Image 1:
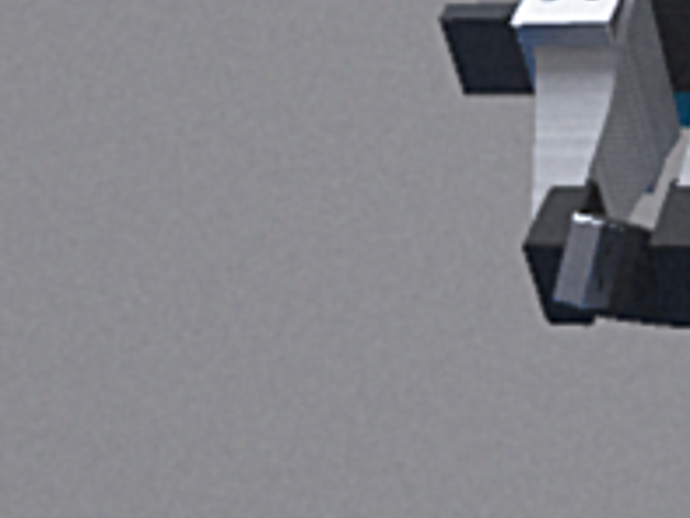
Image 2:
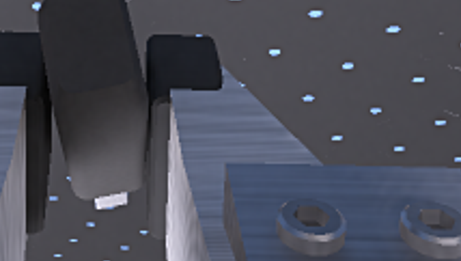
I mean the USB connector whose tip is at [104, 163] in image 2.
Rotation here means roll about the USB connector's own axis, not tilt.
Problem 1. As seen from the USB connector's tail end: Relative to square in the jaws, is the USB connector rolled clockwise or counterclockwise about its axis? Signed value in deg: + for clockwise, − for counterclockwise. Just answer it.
-11.8
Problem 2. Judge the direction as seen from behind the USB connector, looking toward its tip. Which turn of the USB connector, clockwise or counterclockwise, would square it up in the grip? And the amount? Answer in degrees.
clockwise, 11.8 degrees
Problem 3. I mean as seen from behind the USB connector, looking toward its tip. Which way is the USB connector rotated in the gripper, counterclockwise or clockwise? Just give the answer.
counterclockwise
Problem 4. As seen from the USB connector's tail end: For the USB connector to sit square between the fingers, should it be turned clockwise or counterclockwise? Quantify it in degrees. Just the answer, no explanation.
clockwise, 11.8 degrees
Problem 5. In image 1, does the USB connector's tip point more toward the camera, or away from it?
toward
